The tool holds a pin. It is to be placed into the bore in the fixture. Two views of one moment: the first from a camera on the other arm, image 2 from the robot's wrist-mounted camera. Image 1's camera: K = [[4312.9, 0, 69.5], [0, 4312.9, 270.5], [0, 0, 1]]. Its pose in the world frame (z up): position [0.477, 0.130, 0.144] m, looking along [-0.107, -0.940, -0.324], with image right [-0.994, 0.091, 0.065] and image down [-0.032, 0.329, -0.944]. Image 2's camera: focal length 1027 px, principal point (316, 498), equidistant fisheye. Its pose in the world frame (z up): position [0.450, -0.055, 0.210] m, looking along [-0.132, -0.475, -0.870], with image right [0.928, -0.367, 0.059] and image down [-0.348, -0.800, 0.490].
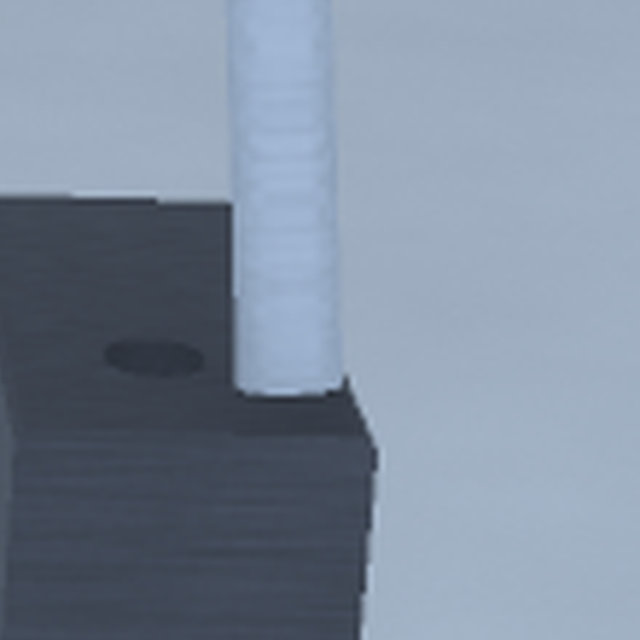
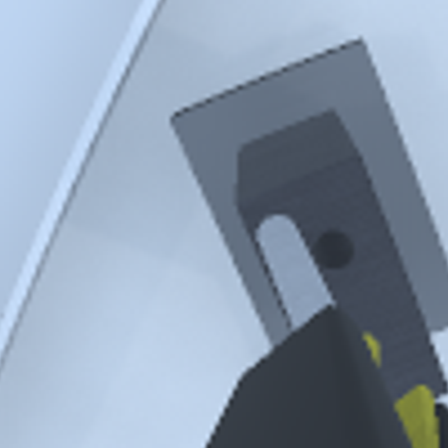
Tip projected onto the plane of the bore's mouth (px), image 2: (276, 232)
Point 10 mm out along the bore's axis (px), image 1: (167, 191)
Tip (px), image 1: (290, 385)
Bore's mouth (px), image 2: (334, 250)
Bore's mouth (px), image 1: (154, 357)
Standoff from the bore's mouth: 0.8 mm
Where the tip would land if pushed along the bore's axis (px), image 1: (288, 398)
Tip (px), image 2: (276, 233)
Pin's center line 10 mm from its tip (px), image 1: (284, 207)

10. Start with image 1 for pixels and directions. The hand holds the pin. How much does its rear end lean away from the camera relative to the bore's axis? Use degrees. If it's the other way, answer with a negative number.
11

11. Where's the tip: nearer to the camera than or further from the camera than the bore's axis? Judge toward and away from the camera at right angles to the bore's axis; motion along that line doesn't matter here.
Nearer
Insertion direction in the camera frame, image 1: [-0.07, 0.94, 0.32]

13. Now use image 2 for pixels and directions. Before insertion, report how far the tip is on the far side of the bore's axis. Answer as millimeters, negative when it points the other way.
-4.5

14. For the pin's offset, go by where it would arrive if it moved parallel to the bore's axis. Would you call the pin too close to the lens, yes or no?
Yes
